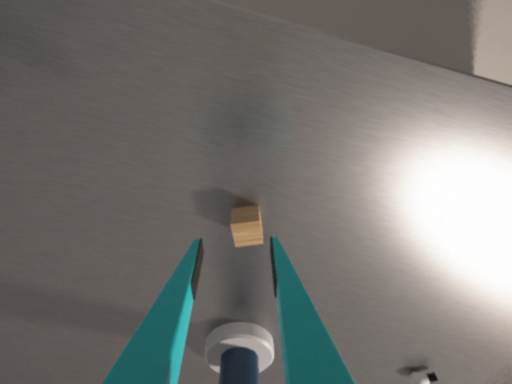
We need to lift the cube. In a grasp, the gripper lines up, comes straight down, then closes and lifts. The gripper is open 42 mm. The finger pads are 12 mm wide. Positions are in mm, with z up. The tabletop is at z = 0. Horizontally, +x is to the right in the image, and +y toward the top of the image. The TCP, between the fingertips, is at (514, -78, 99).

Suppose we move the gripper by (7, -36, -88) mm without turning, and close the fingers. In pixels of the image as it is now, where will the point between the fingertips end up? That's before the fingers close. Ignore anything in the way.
(248, 214)

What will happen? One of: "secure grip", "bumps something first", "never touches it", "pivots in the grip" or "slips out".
secure grip
